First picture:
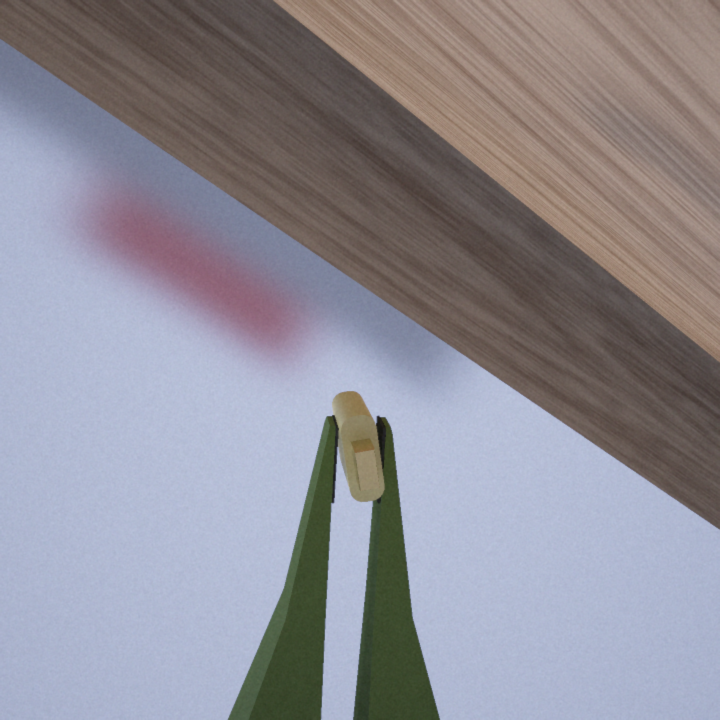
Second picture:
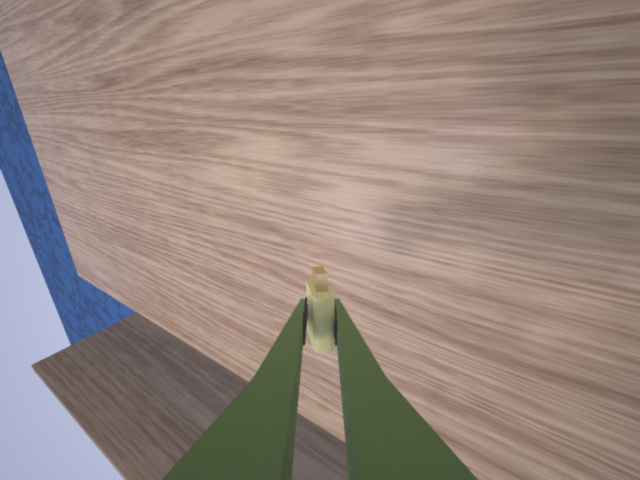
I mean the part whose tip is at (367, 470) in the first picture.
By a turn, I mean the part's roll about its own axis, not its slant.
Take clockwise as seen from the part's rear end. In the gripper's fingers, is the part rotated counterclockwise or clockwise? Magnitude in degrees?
Clockwise, 11.4°
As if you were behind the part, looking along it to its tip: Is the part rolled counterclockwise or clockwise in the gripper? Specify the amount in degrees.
Clockwise, 11.4°
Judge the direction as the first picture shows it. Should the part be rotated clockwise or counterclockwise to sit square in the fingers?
Clockwise
